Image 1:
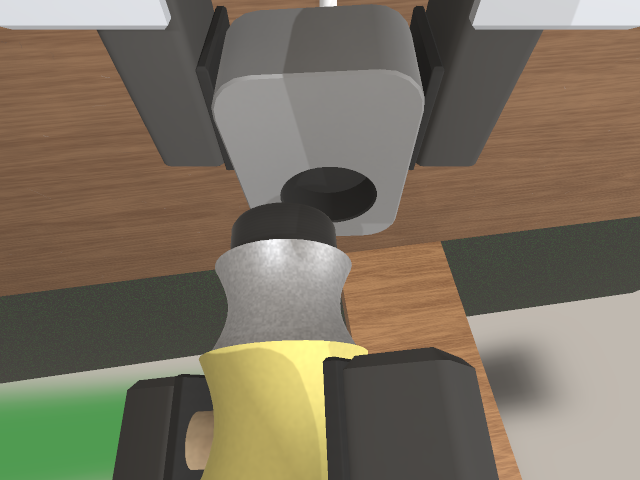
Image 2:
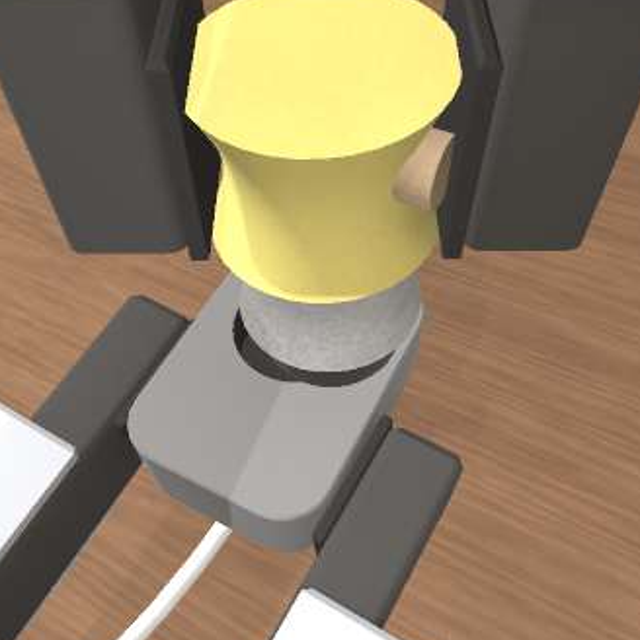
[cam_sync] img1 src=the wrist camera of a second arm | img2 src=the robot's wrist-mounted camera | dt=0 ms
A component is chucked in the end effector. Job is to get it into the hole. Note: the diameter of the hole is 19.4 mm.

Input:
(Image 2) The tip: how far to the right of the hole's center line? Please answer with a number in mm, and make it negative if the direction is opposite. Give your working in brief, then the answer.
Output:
Tip at (332, 332), hole at (296, 327)
Gap along the axis ≈ 9.6 mm
Pushed straight in, it lands at (331, 367)
Its miss has a component of 34.2 px right
Scale that way ≈ 6.4 px/mm
Offset = 34.2 / 6.4 = 5.3 mm
So: +5.3

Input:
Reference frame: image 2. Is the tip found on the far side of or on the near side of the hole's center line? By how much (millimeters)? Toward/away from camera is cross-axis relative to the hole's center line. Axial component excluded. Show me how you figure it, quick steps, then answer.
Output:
Image 2: tip at (332, 332), hole at (296, 327)
Image 1: tip at (284, 229), hole at (328, 198)
Let g be the gap along the axis, d the offset away from image 2's camera, and s the offset to the right in image 2
s ≈ 5.3 mm
In image 2 it looks -1.0 mm out along the axis: 0.56 g + 0.83 d - 0.04 s = -1.0
In image 1 it looks 5.7 mm out along the axis: 0.82 g + 0.49 d + 0.29 s = 5.7
Solving: g = 9.5 mm, d = -7.3 mm
So: 7.3 mm to the near side

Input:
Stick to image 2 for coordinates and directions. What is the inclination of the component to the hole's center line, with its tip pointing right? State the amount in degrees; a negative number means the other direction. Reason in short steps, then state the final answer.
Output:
Tip at (332, 332)
30 mm back along its center line: (322, 166)
If it were straight, that would be at (334, 172)
The difference has a component of 11.5 px left
At about 9.58 px/mm, that's 11.5 / 9.58 = 1.2 mm
Its back end leans asin(1.2 / 30) = 2° that way, so its tip points right
So: +2

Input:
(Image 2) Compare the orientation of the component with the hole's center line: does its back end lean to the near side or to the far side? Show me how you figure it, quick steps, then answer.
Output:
Tip at (332, 332)
30 mm back along its center line: (322, 166)
If it were straight, that would be at (334, 172)
The difference has a component of 6.7 px to the far side
At about 6.85 px/mm, that's 6.7 / 6.85 = 1.0 mm
Its back end leans asin(1.0 / 30) = 2° that way, so its tip points to the near side
So: far side
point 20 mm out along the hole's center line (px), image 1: (330, 288)
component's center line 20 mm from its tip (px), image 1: (285, 336)
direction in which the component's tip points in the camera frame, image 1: [-0.06, -0.88, 0.47]
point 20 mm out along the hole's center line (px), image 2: (290, 243)
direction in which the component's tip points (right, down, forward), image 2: [0.04, 0.52, 0.85]
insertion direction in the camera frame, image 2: [0.00, 0.50, 0.87]
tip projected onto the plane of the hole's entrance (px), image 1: (286, 187)

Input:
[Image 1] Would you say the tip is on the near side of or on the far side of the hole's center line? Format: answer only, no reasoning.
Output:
near side
